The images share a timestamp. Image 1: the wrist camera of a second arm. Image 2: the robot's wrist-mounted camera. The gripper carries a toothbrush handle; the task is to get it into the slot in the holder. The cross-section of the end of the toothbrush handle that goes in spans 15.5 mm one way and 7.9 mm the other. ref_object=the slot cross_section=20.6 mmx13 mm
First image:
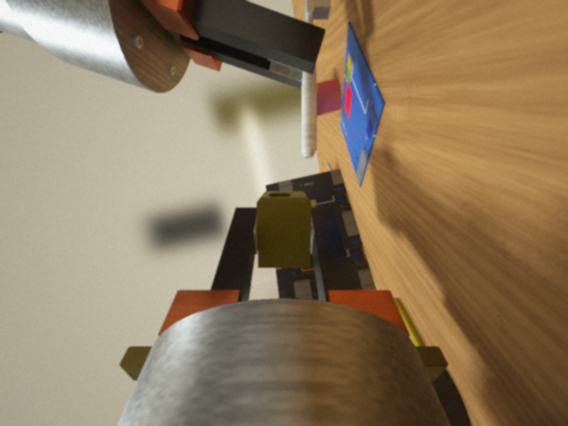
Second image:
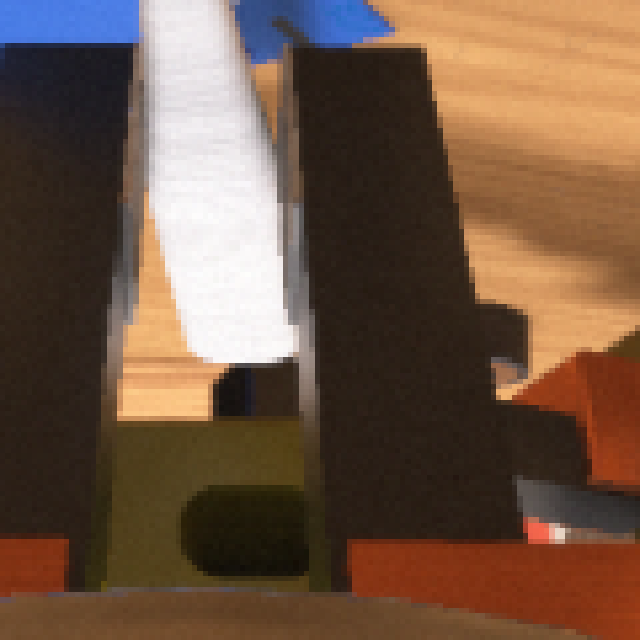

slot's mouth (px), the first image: (279,194)
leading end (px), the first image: (308,157)
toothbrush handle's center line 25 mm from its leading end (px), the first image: (309,112)
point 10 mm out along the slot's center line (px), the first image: (279,177)
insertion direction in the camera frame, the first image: [0.00, 0.98, 0.20]
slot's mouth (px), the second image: (253,530)
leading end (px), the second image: (248,345)
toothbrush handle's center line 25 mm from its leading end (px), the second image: (229,249)
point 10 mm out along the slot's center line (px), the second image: (255,504)
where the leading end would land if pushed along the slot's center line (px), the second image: (244,414)
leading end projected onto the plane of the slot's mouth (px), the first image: (308,194)
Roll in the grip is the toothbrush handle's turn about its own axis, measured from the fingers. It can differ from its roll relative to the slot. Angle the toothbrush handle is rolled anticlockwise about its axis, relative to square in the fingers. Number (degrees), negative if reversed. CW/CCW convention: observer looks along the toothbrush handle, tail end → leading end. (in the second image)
0
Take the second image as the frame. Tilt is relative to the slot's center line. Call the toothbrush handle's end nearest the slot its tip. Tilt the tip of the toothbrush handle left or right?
Left
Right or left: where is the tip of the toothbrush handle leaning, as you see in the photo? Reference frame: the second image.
right
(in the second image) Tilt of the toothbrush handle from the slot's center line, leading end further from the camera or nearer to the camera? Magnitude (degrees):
1 degree further
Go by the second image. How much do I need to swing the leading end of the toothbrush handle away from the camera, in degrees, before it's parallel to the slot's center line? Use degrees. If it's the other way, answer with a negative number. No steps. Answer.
-1
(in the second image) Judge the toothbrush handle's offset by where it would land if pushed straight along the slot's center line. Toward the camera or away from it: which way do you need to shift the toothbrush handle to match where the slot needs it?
Toward
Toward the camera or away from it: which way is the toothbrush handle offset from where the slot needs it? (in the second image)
Away
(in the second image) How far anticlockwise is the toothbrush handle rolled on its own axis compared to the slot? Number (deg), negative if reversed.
0
